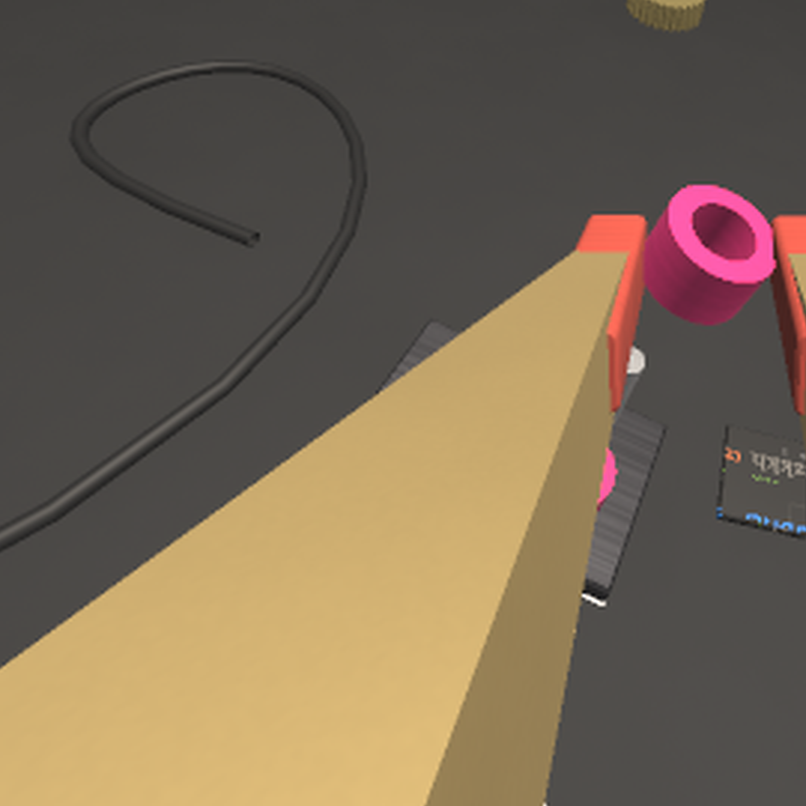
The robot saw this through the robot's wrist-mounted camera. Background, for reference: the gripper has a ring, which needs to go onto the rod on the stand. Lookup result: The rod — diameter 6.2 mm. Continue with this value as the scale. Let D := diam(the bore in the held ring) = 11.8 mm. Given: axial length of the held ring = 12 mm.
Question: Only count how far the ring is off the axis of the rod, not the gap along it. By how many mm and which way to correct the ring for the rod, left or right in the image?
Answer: 3.1 mm left
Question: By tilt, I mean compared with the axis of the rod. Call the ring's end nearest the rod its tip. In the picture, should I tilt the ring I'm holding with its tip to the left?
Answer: No
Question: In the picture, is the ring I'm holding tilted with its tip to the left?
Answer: Yes
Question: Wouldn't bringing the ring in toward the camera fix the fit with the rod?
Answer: No
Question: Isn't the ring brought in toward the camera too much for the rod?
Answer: Yes
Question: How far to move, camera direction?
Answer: 3.1 mm away from the camera.
